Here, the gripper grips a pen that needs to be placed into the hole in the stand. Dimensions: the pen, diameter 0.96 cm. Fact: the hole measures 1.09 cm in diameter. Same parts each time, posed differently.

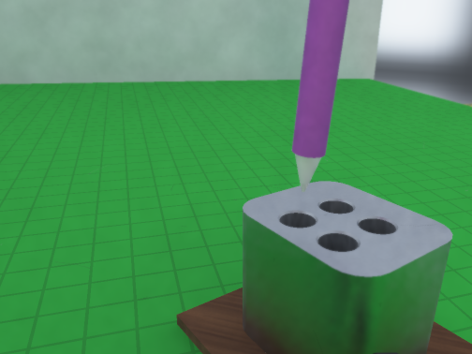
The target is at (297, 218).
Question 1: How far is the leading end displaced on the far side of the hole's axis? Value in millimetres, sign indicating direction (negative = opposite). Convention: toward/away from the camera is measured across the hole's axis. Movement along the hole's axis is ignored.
2
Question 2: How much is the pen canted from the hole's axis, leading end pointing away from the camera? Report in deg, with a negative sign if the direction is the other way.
2
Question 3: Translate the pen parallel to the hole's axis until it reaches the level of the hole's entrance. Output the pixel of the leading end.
(301, 216)
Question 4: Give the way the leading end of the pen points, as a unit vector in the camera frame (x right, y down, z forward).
[-0.10, 0.89, 0.44]

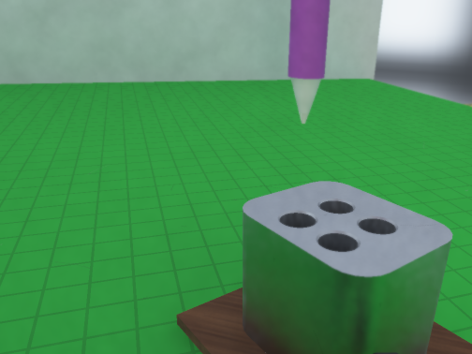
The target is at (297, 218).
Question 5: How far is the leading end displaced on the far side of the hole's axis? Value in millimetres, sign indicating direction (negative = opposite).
0
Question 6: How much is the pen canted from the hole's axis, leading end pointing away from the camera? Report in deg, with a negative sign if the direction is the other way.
0
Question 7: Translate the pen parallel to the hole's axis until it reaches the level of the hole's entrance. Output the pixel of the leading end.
(297, 218)
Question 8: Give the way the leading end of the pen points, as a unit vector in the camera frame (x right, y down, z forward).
[-0.03, 0.92, 0.40]

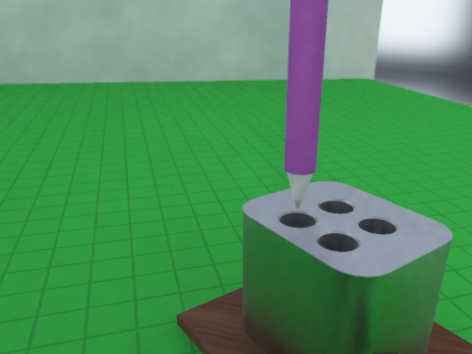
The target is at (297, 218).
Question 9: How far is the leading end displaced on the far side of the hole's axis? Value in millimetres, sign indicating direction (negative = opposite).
4
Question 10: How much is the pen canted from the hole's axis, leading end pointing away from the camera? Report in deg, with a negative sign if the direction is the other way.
0
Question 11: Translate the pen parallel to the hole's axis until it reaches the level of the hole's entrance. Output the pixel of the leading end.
(297, 212)
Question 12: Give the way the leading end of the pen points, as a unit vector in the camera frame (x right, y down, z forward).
[-0.03, 0.92, 0.40]

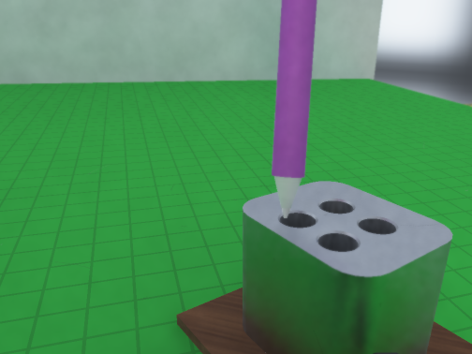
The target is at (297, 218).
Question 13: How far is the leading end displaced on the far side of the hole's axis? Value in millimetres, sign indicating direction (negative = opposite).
-3
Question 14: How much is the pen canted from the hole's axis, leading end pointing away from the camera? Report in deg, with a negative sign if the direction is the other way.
-15
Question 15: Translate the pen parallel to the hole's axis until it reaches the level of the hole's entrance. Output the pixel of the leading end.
(285, 222)
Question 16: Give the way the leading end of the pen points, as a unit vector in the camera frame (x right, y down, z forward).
[-0.06, 0.99, 0.15]

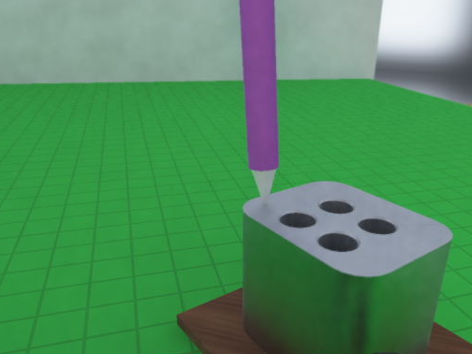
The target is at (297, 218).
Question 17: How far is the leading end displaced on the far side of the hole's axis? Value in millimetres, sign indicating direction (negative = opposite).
10
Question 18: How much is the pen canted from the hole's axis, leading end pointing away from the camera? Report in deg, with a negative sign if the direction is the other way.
-3
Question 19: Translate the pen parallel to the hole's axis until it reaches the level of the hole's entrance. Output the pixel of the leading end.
(265, 204)
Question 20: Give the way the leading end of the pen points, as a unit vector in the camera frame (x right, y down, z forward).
[0.03, 0.93, 0.35]

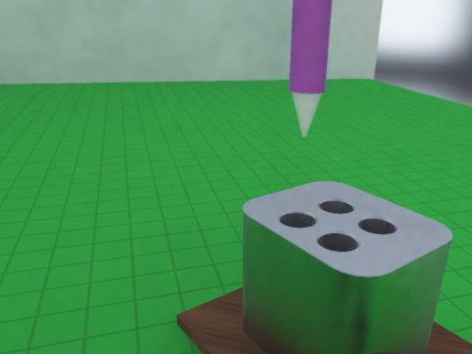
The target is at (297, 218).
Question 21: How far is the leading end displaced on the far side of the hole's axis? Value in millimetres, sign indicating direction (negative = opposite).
0
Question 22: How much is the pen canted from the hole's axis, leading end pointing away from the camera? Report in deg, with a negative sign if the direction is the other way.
0
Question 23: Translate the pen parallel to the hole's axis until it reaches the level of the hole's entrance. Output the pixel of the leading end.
(299, 219)
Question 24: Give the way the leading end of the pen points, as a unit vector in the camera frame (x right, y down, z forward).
[-0.03, 0.91, 0.40]

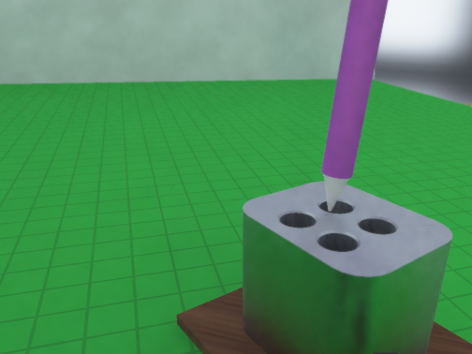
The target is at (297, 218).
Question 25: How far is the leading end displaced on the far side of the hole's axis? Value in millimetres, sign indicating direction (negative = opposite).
7
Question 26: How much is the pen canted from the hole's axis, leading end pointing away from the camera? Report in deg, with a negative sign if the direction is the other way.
-2
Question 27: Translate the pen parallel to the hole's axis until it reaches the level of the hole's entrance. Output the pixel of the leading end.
(329, 211)
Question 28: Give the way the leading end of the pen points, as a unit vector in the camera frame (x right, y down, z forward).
[-0.12, 0.92, 0.38]

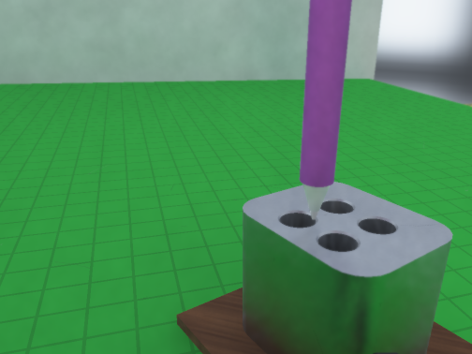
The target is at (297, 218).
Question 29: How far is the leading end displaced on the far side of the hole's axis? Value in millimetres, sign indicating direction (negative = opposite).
-4
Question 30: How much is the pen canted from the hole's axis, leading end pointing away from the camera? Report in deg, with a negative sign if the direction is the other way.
4
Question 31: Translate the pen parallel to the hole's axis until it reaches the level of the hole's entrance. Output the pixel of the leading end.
(313, 225)
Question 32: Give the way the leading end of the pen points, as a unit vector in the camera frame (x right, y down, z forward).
[-0.03, 0.89, 0.46]
